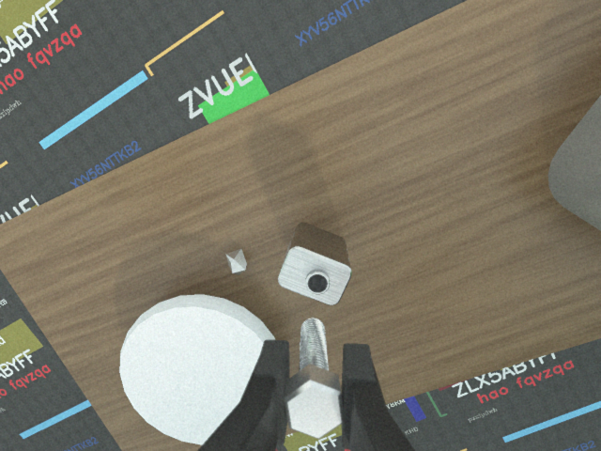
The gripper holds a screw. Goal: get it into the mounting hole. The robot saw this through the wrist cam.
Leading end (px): (312, 328)
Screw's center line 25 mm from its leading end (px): (313, 361)
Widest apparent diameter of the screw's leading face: 23 px
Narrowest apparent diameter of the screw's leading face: 22 px
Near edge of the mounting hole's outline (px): (318, 274)
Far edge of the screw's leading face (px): (312, 339)
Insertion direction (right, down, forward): [0.06, -0.25, 0.97]
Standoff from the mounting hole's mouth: 55.9 mm
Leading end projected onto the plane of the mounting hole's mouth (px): (316, 275)
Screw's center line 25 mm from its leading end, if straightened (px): (310, 367)

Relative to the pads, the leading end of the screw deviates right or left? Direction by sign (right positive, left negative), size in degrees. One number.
-3

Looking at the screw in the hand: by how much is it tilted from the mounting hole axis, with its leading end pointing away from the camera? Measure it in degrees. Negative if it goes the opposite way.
6

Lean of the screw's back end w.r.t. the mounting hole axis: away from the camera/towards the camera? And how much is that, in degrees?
6° towards

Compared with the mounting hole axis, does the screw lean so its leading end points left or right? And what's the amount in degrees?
2° left

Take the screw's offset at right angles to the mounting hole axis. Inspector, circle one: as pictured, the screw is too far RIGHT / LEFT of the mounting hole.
Left

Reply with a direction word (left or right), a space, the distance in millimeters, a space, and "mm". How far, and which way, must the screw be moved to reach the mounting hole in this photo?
right 1.1 mm

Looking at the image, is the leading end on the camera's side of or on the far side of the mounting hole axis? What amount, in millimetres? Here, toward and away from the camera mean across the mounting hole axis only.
4.9 mm to the camera's side
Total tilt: 6°
